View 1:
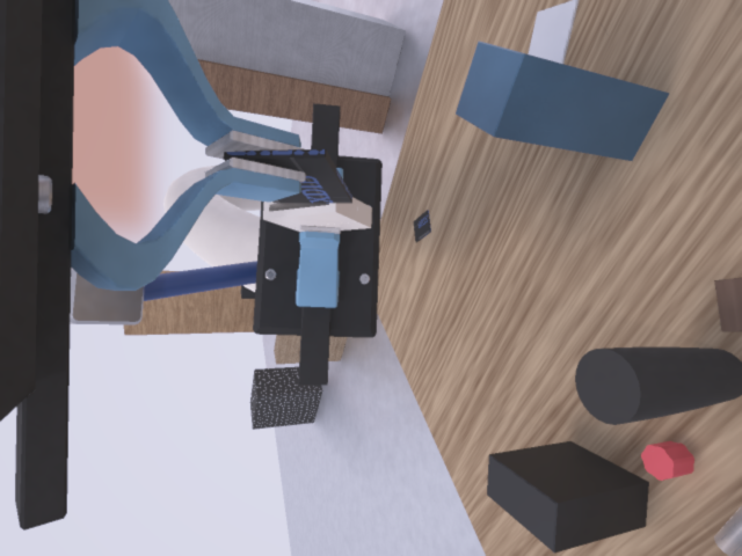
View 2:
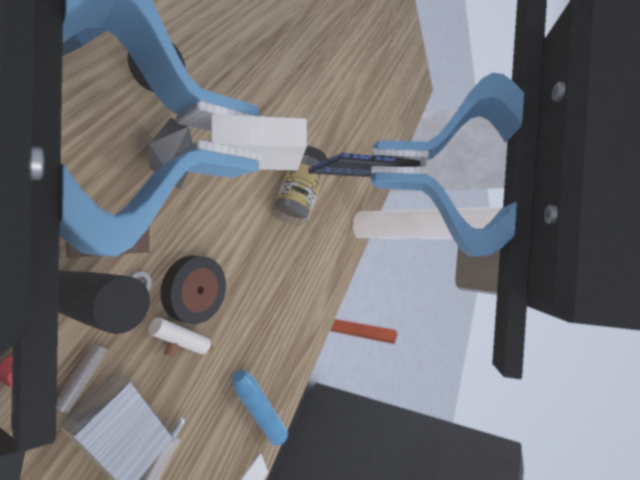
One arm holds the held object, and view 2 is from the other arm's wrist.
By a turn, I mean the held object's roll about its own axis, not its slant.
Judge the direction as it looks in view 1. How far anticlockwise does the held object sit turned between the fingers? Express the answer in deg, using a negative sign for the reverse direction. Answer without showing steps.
-2
